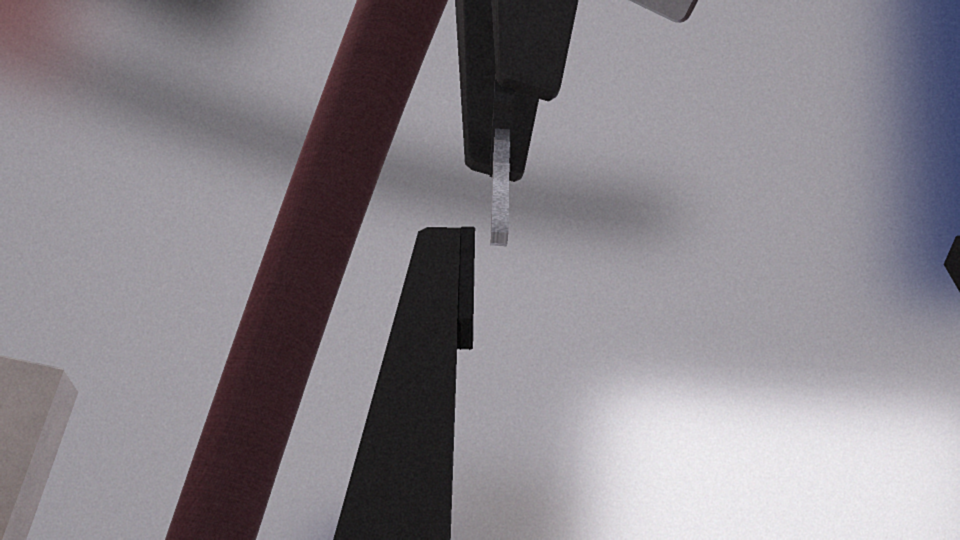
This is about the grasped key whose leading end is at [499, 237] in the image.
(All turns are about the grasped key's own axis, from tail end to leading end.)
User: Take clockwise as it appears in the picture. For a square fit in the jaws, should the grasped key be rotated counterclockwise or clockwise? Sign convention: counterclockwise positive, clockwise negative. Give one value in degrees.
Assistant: -15
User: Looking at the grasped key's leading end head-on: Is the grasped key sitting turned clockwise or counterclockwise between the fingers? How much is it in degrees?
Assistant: 15 deg counterclockwise
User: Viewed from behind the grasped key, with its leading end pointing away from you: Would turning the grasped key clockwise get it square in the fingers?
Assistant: No
